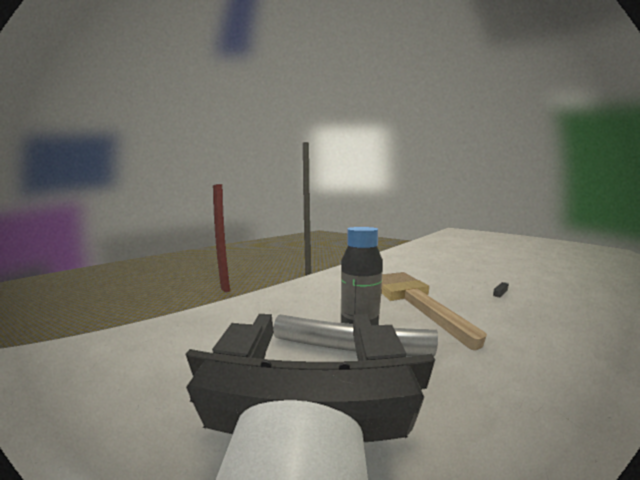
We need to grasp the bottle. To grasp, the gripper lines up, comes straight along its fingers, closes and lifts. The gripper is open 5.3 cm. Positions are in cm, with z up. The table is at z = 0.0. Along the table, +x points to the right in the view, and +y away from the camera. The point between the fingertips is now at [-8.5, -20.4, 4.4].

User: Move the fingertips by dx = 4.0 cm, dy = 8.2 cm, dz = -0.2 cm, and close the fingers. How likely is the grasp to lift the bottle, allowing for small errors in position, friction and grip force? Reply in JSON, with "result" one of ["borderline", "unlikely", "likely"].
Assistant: {"result": "likely"}

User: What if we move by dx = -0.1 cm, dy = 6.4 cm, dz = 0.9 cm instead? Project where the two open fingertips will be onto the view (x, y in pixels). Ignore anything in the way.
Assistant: [283, 279] and [342, 279]

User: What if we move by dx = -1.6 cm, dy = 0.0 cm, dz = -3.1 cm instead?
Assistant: [256, 357] and [329, 360]

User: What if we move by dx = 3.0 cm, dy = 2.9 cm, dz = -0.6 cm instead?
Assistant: [318, 311] and [385, 309]

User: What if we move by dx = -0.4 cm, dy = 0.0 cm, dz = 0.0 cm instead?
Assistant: [267, 322] and [347, 323]
